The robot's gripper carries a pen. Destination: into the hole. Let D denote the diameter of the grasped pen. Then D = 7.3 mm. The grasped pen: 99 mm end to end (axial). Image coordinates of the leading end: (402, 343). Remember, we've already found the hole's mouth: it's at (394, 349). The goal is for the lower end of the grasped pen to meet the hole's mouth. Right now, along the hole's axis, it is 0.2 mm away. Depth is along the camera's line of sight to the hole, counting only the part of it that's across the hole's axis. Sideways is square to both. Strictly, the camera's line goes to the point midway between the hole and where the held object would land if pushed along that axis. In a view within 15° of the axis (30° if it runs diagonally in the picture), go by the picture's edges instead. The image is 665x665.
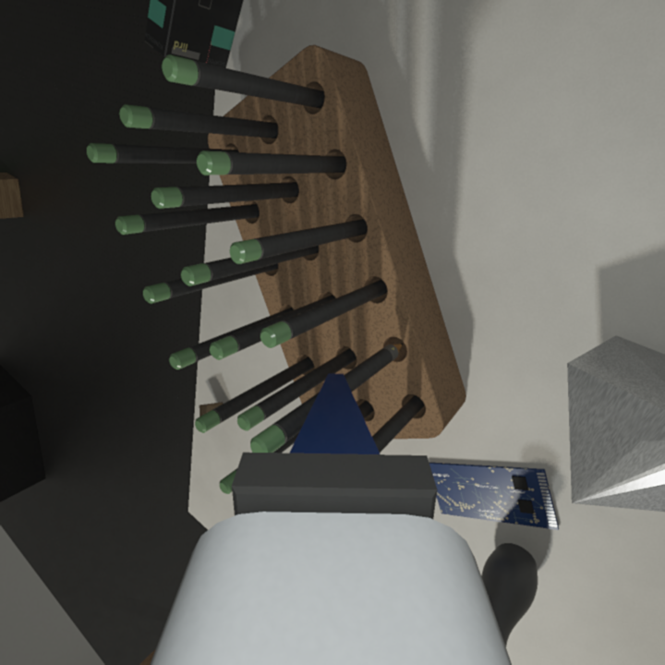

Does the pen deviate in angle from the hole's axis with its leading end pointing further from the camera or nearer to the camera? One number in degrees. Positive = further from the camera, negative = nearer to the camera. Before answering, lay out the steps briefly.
If it were straight, the pen would be seen about 33° from end-on
It's seen about 33° from end-on
Its back end leans 33 - 33 = 0°
Final answer: 0

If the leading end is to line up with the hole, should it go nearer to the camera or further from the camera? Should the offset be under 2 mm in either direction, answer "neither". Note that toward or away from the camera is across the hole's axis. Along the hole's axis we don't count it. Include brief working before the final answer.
Leading end at (402, 343), hole at (394, 349)
Gap along the axis ≈ 0.2 mm
Pushed straight in, it lands at (402, 343)
Its miss has a component of 9.8 px nearer to the camera
Scale that way ≈ 1.74 px/mm
Offset = 9.8 / 1.74 = 5.6 mm
Final answer: Further
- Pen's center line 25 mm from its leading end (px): (376, 362)
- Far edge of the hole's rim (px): (385, 355)
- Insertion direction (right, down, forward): [0.57, -0.30, 0.77]
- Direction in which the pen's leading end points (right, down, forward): [0.57, -0.31, 0.76]
